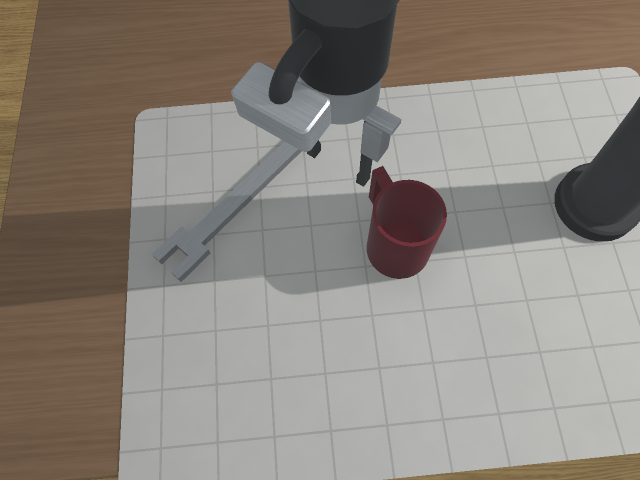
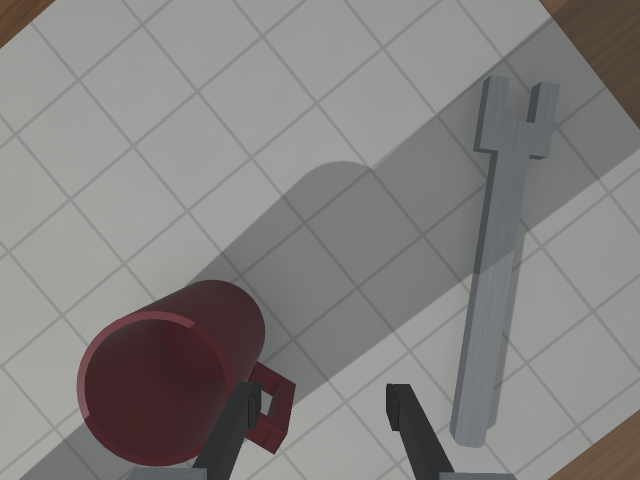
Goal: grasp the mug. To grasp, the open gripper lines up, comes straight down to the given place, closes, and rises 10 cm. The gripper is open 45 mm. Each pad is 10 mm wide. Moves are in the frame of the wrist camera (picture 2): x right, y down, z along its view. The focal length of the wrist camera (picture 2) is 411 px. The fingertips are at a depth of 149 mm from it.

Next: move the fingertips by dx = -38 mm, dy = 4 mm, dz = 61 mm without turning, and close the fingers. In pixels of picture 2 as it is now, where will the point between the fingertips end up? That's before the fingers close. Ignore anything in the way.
(248, 359)

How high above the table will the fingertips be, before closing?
62 mm

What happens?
It's held firmly, and lifts cleanly.
